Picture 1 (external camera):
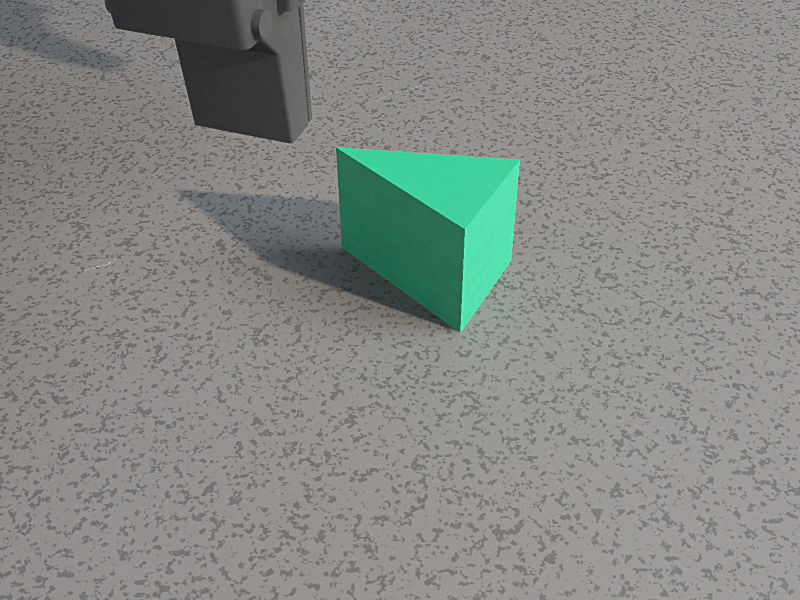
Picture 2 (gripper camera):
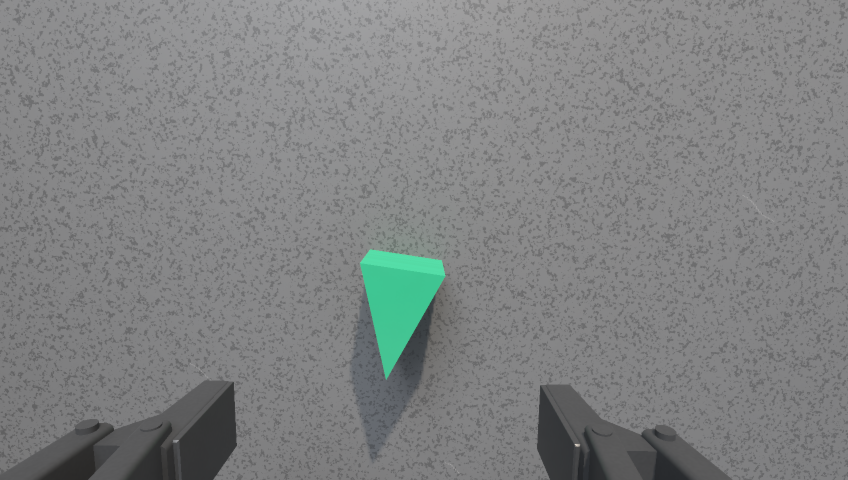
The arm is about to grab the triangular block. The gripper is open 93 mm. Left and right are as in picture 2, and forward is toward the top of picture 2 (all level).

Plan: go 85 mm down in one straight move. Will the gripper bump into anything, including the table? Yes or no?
Yes
